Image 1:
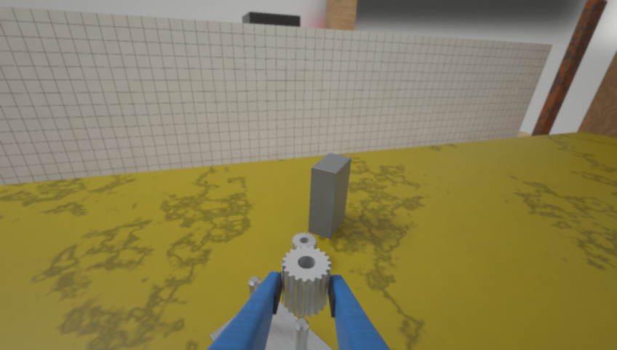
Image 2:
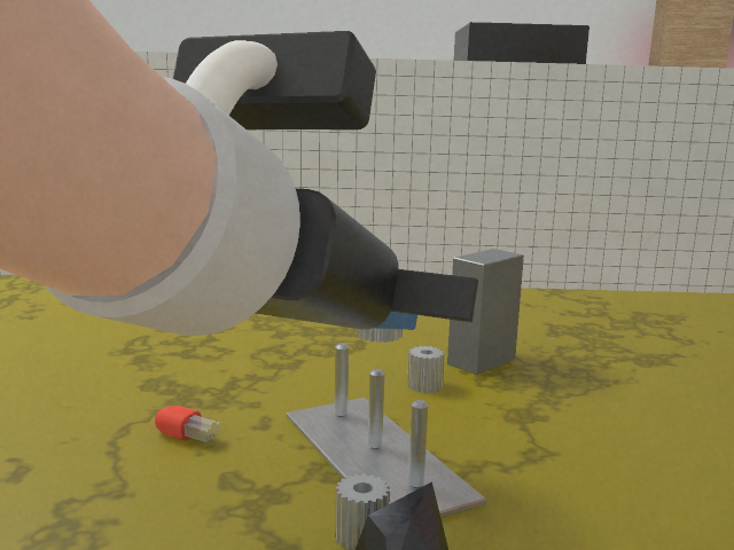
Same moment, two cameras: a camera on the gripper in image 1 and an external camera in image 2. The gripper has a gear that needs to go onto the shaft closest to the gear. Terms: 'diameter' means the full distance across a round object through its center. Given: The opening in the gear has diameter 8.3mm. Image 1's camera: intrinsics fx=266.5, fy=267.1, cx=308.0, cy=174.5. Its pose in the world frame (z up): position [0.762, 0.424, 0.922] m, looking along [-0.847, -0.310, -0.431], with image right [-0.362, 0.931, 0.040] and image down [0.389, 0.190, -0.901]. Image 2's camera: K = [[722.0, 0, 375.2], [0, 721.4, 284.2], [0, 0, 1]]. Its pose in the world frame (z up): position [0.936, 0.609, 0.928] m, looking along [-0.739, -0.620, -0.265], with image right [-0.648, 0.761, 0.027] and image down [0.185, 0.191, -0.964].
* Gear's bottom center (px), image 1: (304, 297)
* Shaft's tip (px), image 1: (301, 322)
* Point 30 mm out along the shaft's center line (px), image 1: (303, 281)
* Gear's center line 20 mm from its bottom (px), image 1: (306, 267)
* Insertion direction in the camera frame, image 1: [-0.04, 0.90, 0.43]
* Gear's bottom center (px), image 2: (379, 334)
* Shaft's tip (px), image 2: (377, 370)
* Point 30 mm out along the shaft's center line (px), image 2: (378, 313)
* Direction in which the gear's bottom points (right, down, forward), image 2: [-0.03, 0.96, 0.27]
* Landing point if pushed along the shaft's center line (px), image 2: (378, 370)
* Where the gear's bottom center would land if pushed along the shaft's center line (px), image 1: (303, 323)
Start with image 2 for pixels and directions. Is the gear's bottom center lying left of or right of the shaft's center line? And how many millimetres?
Right, 1 mm
